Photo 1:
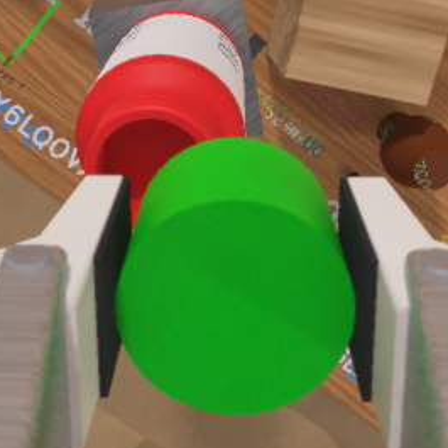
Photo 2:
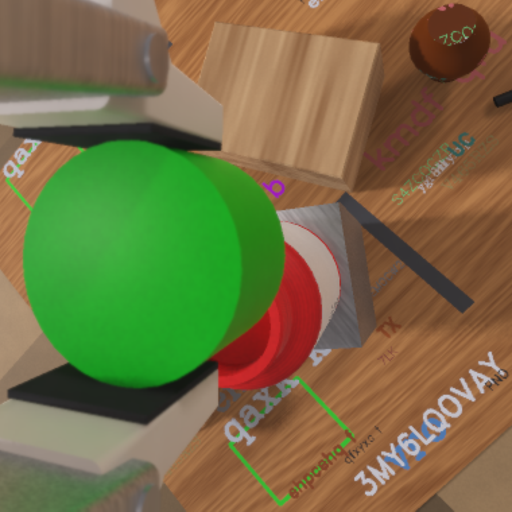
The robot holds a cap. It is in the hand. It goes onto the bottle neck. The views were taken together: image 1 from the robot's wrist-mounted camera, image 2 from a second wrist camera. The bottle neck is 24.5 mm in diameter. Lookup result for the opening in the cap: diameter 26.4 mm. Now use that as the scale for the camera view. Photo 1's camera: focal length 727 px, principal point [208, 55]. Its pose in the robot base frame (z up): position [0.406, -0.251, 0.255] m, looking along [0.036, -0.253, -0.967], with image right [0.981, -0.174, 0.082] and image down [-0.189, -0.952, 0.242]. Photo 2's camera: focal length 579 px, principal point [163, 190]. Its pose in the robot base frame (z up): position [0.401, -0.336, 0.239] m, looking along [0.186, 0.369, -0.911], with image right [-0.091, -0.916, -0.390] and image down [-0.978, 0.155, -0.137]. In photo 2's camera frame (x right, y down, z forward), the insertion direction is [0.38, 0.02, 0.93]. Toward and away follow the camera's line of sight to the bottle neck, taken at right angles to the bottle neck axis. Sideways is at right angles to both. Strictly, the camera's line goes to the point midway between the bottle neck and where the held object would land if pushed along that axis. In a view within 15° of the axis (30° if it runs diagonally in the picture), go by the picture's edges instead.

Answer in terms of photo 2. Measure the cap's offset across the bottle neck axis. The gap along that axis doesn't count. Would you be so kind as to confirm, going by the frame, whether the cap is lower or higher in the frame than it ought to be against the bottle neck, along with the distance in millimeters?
Higher, 13 mm
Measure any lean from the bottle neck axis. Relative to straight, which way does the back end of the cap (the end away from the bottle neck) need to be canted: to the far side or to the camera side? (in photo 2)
Camera side
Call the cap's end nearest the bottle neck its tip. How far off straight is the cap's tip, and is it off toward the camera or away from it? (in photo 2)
2°, toward the camera
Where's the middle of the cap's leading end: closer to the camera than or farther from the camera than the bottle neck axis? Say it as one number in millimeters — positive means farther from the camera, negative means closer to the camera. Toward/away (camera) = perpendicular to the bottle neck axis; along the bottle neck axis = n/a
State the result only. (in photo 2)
-8
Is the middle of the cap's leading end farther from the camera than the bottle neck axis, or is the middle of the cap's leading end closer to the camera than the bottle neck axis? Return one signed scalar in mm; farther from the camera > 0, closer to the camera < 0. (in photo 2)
-8
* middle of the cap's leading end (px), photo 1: [234, 228]
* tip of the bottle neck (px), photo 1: [151, 172]
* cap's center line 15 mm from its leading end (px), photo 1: [234, 280]
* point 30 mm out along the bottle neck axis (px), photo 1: [127, 262]
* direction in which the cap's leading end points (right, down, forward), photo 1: [0.03, -0.23, 0.97]
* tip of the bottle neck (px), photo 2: [216, 321]
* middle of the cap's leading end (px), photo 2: [190, 249]
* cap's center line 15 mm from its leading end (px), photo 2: [149, 257]
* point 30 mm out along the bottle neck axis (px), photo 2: [153, 363]
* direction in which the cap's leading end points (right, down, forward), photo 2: [0.41, 0.02, 0.91]
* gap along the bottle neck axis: 18 mm
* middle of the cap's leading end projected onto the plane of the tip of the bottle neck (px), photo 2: [223, 242]
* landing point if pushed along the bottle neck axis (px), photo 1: [234, 178]
